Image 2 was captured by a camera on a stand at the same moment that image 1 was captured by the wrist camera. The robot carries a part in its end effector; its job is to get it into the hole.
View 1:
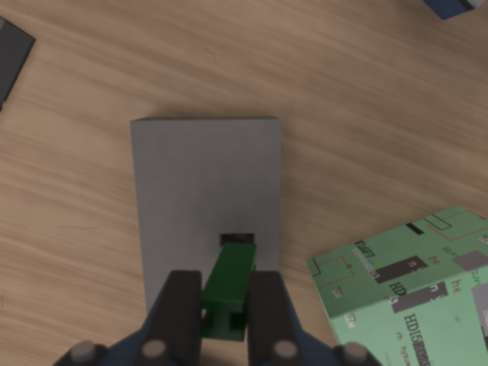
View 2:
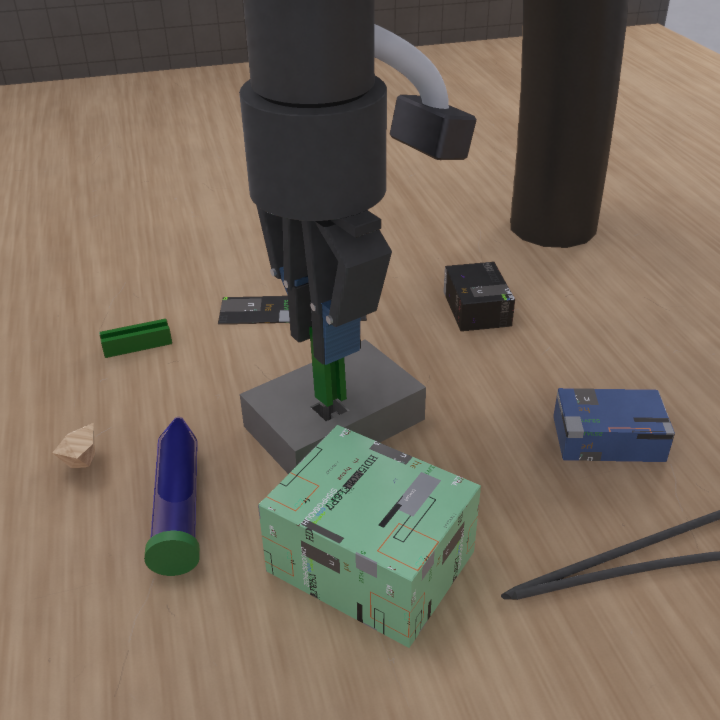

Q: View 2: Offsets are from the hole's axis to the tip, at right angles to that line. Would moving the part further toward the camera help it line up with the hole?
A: No
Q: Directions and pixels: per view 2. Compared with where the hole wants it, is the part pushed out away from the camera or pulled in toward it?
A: Pulled in
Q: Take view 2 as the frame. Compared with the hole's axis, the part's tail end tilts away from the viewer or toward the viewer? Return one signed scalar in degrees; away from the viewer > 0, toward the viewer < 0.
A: +9
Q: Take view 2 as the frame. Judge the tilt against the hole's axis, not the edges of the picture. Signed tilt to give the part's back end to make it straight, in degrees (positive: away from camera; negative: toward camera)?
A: -9°
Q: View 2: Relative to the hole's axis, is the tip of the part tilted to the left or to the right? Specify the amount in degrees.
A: right, 1°
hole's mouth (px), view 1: (237, 249)
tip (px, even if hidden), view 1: (240, 257)
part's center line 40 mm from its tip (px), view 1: (225, 306)
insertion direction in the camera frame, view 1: [-0.01, -0.25, 0.97]
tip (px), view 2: (330, 399)
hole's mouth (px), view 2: (329, 408)
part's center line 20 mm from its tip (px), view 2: (328, 369)
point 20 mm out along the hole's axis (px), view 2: (328, 382)
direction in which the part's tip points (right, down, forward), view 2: [0.04, 0.88, 0.48]
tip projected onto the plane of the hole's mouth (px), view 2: (331, 409)
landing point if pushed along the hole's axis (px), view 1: (240, 249)
